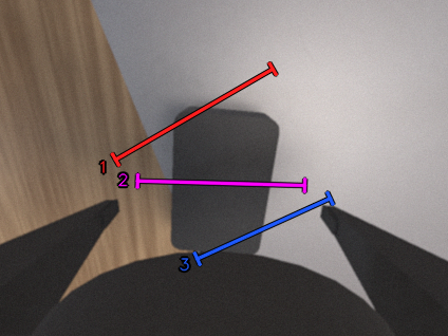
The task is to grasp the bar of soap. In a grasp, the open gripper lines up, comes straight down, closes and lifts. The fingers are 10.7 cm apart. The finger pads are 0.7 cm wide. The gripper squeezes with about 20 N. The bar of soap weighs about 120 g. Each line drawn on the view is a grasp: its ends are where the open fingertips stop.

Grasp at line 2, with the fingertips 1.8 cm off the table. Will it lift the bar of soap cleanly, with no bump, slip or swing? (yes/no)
yes
